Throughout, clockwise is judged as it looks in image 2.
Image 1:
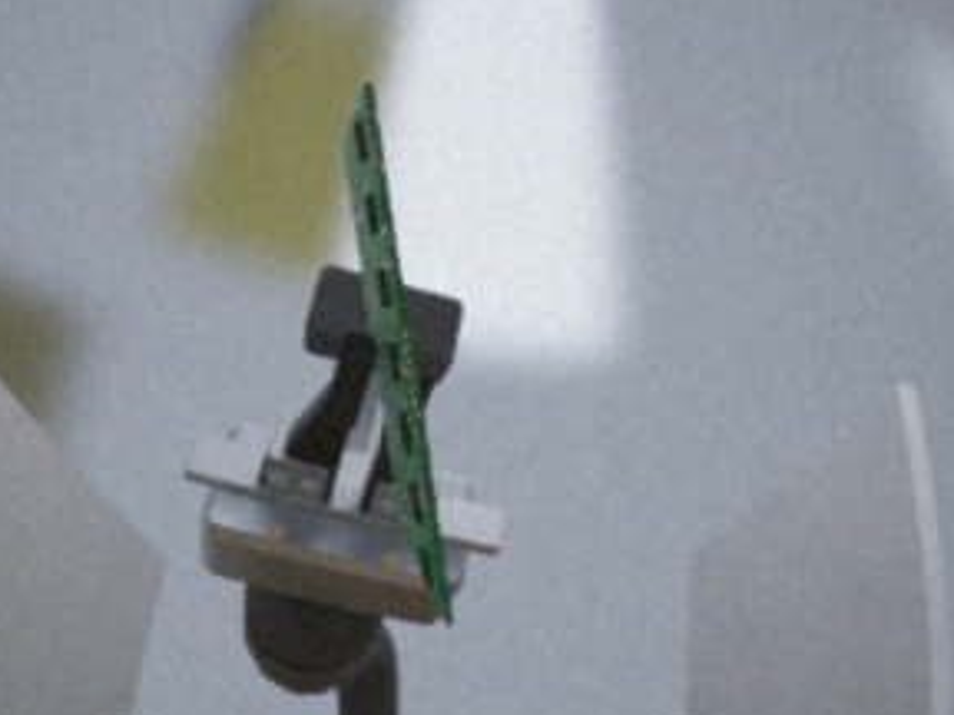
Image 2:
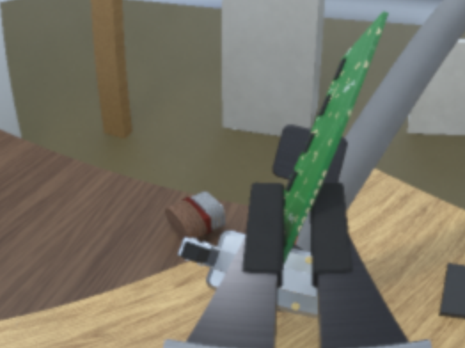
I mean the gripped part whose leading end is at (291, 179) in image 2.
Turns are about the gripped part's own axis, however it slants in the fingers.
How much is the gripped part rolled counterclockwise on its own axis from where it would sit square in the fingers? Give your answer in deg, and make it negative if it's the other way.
-24
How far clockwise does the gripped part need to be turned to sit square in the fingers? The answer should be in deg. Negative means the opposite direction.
-24
